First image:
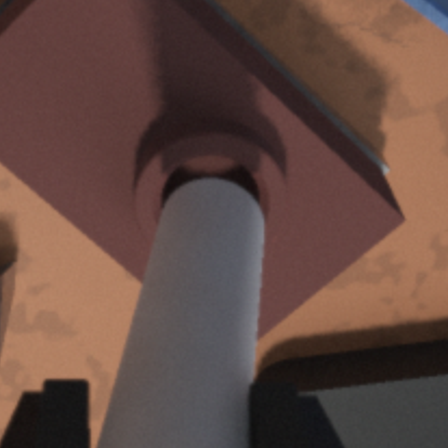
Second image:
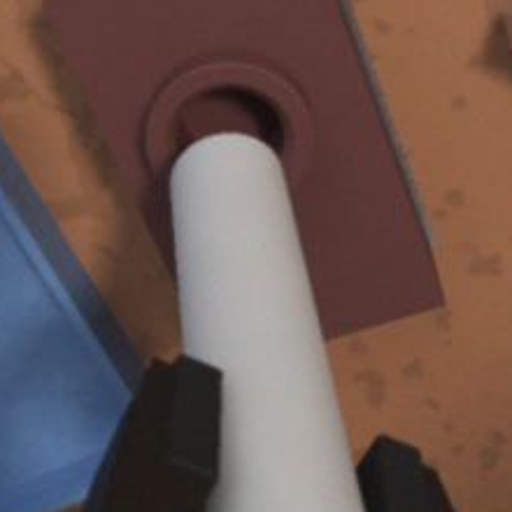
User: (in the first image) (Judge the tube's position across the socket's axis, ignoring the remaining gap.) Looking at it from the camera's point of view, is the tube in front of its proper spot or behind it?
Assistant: front
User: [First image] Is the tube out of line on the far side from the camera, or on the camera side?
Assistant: On the camera side, 1.6 mm.
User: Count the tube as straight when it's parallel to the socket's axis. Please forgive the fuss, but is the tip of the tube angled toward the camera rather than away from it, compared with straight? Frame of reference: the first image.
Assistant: No
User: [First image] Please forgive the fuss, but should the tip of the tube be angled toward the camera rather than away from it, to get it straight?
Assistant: Yes
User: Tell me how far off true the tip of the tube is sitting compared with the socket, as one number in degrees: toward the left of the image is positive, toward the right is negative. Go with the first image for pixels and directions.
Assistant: -7°
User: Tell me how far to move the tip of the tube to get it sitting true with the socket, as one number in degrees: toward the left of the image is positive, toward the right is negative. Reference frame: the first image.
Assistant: 7°
